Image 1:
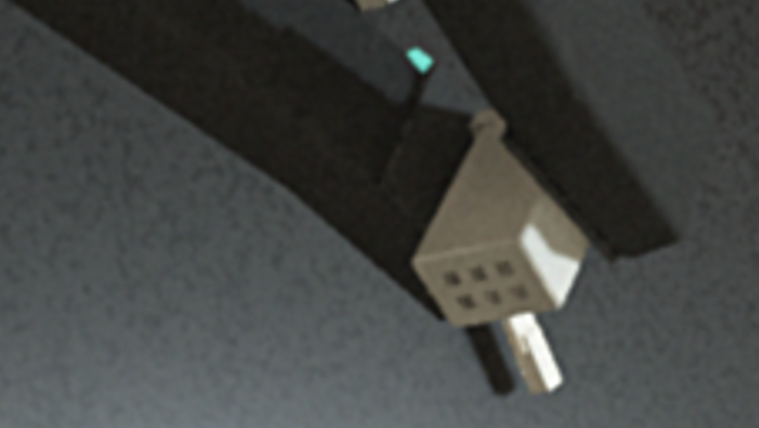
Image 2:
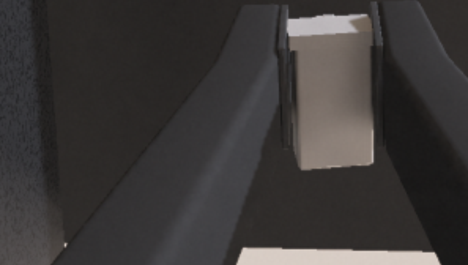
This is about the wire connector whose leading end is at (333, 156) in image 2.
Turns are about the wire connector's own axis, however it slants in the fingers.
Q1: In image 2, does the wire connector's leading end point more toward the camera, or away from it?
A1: away

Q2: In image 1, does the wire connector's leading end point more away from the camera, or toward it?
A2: toward

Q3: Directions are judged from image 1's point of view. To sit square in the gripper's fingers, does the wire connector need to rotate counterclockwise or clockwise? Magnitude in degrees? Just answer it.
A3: 8 degrees counterclockwise

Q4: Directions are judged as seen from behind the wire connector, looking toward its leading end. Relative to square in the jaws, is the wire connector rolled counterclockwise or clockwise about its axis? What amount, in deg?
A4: 8 degrees counterclockwise

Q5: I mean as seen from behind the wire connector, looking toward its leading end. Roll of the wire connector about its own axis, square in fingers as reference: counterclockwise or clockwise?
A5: counterclockwise
